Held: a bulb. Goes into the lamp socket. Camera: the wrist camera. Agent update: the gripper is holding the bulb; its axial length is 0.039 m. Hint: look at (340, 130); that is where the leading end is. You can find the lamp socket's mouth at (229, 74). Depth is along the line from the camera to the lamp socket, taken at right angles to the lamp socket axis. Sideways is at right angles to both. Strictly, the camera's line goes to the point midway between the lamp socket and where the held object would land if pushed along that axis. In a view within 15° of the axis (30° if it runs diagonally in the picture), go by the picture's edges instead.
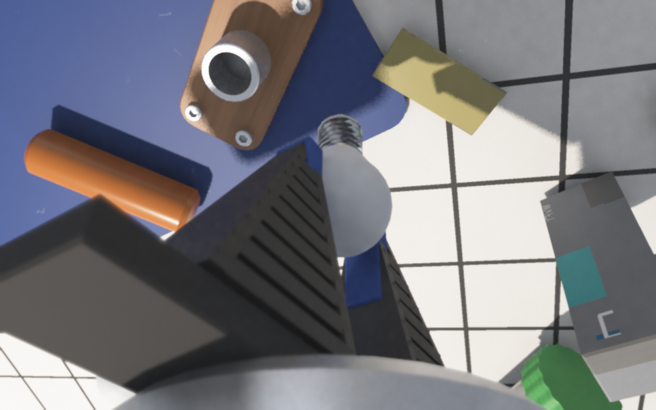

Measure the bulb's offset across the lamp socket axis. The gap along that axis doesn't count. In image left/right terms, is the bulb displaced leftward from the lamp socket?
No

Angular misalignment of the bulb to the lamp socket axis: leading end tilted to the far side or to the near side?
near side
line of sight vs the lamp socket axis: 29 degrees
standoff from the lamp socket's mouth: 9 mm
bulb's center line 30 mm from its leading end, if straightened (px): (318, 190)
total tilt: 17 degrees
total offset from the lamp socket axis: 34 mm
